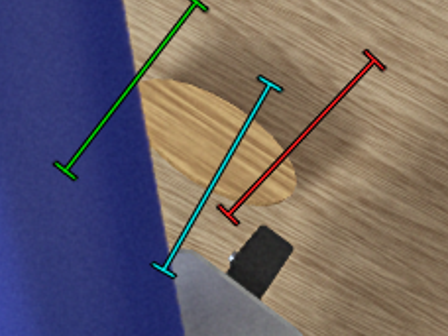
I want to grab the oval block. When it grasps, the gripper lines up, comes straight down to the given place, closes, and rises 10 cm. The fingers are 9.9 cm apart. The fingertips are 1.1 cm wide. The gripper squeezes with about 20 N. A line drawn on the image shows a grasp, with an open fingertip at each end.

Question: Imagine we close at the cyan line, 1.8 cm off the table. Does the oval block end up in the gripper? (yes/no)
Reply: yes
